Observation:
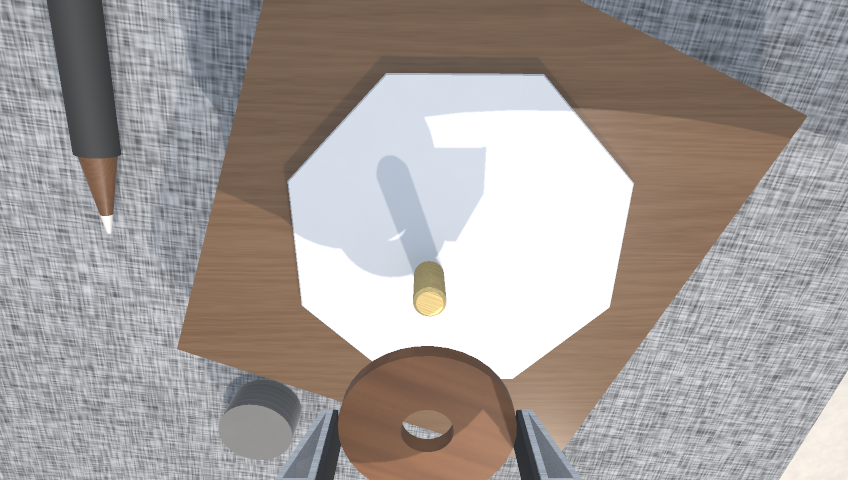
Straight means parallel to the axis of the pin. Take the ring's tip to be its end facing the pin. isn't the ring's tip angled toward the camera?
no
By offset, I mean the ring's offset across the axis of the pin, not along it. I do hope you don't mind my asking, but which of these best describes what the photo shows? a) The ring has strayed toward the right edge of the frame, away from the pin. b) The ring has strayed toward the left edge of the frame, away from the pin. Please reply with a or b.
b
